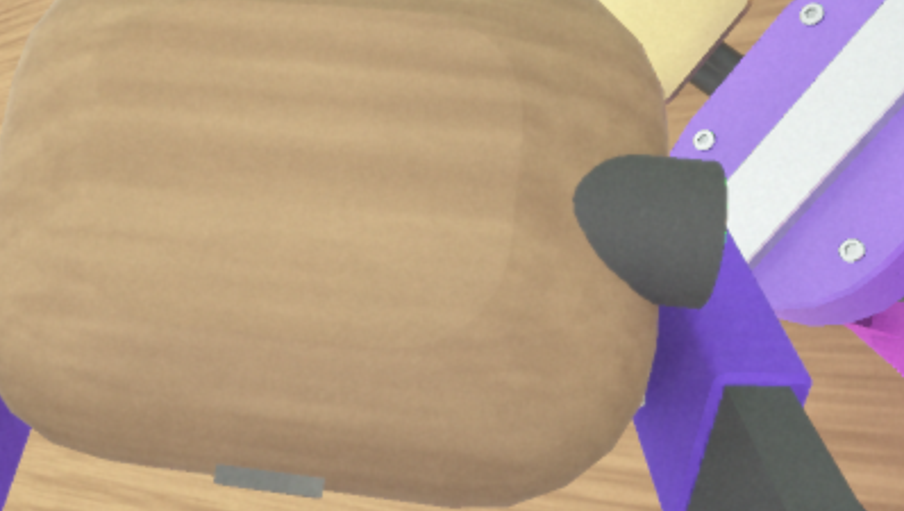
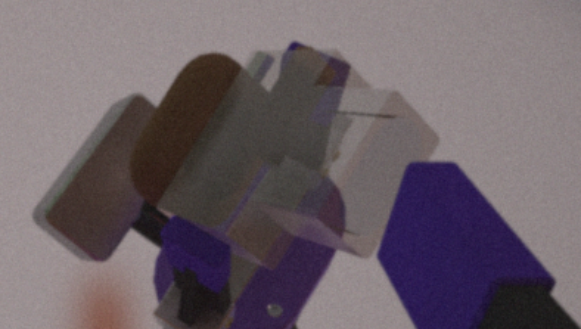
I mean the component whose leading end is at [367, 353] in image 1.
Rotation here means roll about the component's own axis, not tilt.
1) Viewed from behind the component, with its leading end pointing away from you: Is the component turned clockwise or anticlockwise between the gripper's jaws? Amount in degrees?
7° clockwise
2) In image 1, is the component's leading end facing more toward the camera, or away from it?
away
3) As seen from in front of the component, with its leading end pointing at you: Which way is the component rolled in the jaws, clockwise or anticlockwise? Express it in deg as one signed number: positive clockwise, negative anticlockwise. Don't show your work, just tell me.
-7
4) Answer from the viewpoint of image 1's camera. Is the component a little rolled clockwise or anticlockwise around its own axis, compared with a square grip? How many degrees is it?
7° clockwise
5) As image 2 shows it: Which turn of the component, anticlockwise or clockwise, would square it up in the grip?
clockwise
